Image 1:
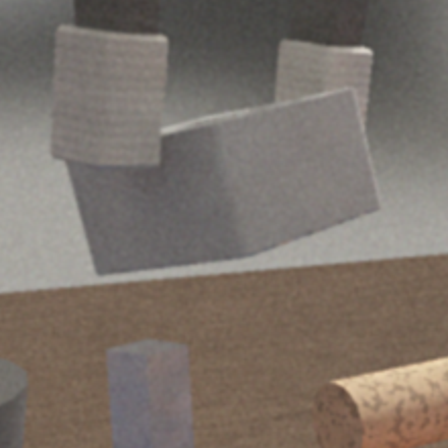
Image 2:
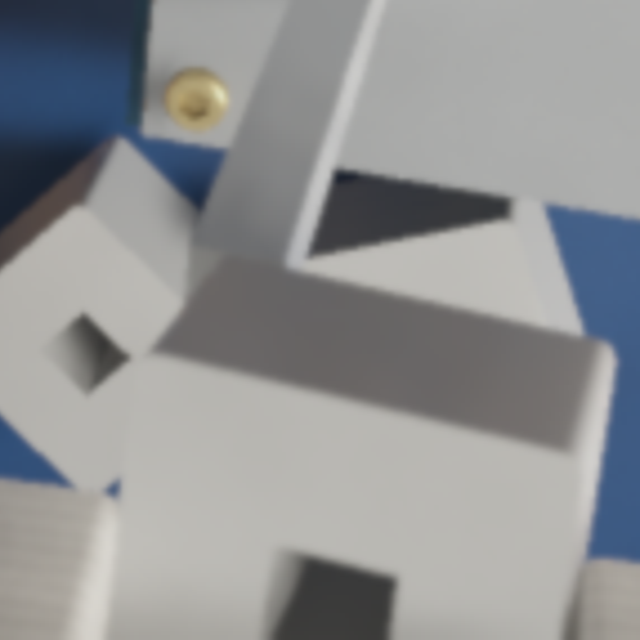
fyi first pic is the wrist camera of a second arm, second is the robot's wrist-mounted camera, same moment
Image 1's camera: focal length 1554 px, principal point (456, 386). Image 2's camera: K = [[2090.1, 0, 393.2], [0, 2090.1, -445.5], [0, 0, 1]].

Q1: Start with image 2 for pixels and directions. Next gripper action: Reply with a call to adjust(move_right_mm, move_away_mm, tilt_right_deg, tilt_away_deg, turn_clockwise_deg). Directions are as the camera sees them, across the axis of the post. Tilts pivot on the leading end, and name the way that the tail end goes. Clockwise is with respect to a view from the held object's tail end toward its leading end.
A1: adjust(-13.4, -2.2, 7, 9, 0)
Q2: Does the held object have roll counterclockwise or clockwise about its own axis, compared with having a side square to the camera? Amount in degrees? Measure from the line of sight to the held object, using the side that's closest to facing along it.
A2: counterclockwise, 15°
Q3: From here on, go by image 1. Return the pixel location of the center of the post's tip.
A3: (147, 347)
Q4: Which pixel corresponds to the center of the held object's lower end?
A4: (240, 242)
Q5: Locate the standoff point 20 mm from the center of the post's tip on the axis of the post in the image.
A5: (136, 183)
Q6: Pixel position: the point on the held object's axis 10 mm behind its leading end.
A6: (221, 163)
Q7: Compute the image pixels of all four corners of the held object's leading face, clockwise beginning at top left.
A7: (92, 277), (236, 228), (386, 207), (245, 258)
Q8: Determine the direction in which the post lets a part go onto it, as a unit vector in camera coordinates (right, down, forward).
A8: [0.01, 0.97, 0.24]
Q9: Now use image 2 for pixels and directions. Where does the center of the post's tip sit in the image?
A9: (233, 297)
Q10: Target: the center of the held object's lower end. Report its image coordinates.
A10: (385, 489)
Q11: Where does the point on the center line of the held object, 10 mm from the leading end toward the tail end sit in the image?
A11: (349, 571)
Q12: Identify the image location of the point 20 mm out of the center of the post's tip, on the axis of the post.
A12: (164, 487)
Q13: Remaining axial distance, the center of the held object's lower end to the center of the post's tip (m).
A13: 0.0115 m
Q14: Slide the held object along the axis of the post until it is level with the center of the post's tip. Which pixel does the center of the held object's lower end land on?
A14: (408, 380)
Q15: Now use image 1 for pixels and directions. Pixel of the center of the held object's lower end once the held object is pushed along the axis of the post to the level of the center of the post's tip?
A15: (245, 332)
